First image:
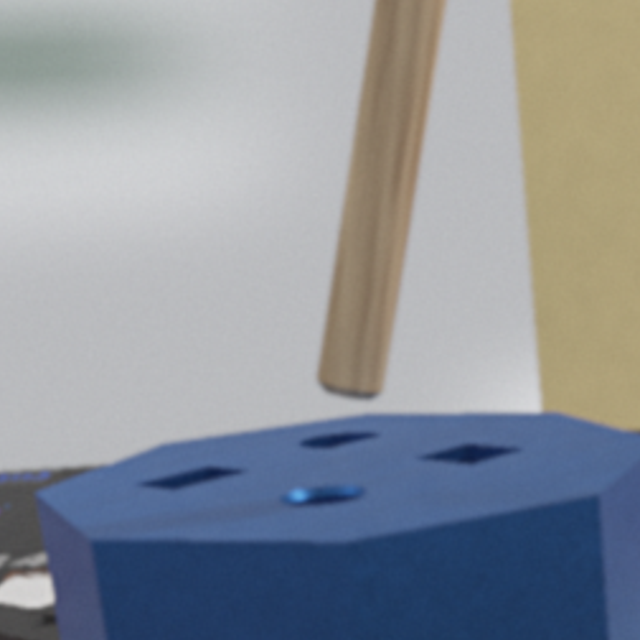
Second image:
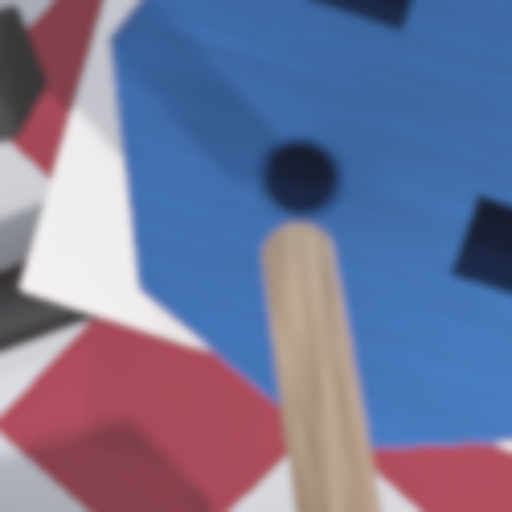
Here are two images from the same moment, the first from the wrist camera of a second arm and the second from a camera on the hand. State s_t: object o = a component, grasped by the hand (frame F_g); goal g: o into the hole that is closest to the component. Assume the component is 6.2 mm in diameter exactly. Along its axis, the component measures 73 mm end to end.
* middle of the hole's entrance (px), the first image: [323, 495]
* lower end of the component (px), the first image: [348, 396]
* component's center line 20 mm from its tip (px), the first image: [383, 174]
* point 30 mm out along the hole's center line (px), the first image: [284, 162]
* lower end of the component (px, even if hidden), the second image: [296, 248]
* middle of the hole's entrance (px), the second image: [299, 180]
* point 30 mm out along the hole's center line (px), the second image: [263, 293]
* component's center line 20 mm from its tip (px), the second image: [317, 378]
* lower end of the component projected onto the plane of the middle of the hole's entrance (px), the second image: [306, 216]
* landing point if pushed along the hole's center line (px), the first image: [359, 494]
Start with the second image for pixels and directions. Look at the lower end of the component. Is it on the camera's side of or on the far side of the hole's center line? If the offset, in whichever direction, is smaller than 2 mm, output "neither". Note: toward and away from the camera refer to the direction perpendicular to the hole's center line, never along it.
far side
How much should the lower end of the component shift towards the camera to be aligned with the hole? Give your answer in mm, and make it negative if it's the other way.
3.1
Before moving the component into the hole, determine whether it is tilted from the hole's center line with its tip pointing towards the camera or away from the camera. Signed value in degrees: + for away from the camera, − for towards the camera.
-9
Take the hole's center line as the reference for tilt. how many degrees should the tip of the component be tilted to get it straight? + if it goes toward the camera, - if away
-9°
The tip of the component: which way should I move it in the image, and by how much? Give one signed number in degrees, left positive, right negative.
-13°
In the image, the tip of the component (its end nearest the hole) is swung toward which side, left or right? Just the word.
left
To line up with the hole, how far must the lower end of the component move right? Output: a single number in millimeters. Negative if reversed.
-1.6
